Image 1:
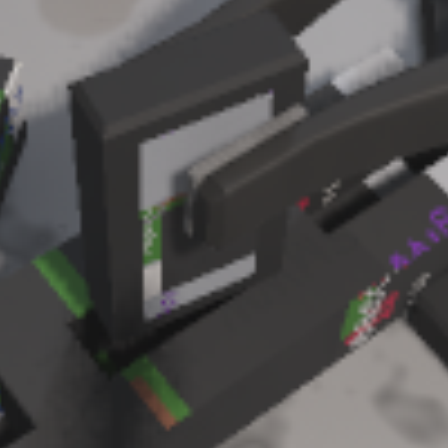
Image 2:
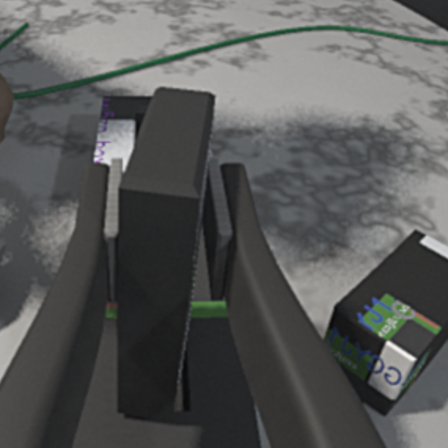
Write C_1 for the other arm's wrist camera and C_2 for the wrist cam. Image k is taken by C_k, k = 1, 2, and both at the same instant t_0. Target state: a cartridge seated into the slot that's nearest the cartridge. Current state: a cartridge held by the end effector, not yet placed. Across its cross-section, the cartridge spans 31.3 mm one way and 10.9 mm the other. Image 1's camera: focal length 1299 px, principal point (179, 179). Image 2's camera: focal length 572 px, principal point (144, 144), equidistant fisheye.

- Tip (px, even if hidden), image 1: (184, 287)
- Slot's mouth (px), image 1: (166, 299)
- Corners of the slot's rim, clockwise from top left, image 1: (66, 323), (220, 226), (264, 275), (109, 377)
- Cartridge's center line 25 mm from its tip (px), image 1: (186, 202)
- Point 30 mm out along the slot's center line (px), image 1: (171, 200)
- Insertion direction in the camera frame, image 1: [-0.03, 0.57, 0.82]
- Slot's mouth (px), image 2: (157, 348)
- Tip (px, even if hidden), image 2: (157, 360)
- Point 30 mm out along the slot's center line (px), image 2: (159, 248)
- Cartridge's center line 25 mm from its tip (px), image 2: (163, 279)
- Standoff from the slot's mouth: 0.4 mm
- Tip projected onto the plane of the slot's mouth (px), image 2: (157, 361)
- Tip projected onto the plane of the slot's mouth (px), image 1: (184, 288)
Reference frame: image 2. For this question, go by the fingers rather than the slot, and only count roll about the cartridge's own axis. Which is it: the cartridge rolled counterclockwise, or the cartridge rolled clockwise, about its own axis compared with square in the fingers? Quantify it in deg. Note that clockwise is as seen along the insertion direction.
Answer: 10° clockwise
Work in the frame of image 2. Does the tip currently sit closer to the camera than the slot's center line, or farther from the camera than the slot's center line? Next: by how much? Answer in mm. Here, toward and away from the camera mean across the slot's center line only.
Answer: 3.6 mm closer
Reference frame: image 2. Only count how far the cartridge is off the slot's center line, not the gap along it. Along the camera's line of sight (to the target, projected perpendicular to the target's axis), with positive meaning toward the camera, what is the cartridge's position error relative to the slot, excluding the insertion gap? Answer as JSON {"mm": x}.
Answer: {"mm": 3.6}
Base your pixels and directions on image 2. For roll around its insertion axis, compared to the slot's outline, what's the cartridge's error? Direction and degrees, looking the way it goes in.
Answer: Clockwise 10°
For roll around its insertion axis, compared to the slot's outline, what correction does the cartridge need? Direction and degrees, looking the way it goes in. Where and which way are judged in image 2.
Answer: Counterclockwise 10°
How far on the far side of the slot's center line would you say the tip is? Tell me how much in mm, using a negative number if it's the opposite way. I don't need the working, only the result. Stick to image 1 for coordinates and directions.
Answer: 2.2
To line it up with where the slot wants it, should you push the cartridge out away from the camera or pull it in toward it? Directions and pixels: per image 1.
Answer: Pull in
